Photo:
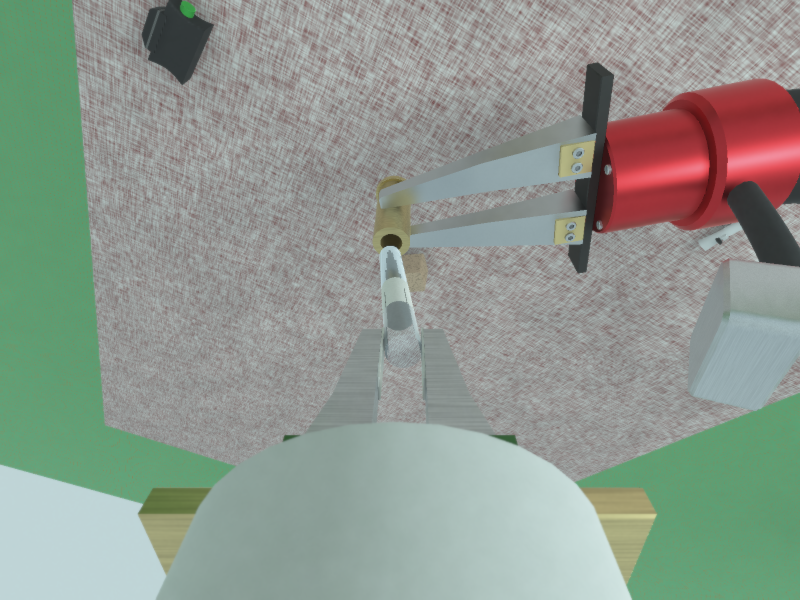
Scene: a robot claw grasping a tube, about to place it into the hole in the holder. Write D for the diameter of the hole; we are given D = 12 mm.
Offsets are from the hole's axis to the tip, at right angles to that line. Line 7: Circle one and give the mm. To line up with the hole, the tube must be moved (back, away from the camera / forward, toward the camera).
Back, away from the camera, 3 mm

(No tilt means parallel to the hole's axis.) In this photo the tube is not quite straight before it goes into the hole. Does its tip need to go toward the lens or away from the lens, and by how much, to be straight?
Toward the lens, 24°

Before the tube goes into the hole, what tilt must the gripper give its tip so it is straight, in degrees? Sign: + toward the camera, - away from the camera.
+24°

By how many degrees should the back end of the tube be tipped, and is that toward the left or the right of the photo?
3°, toward the left.

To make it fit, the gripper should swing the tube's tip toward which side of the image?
Right

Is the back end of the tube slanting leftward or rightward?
It slants rightward.
